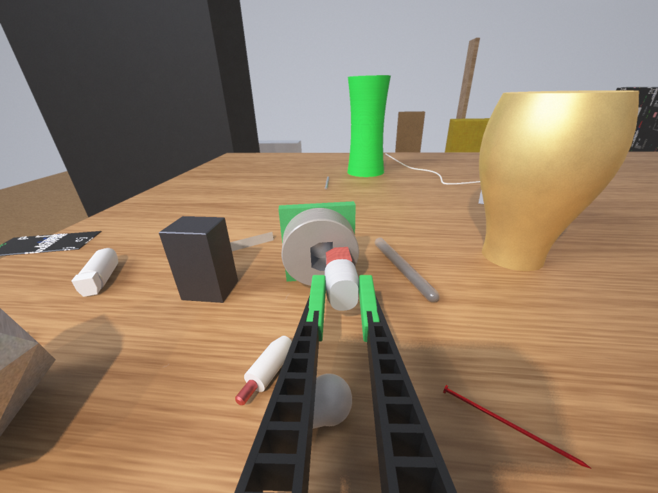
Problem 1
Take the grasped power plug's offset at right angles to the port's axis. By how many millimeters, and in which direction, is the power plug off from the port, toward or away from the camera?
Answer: 4.1 mm away from the camera

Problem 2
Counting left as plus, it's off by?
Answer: -9.2 mm
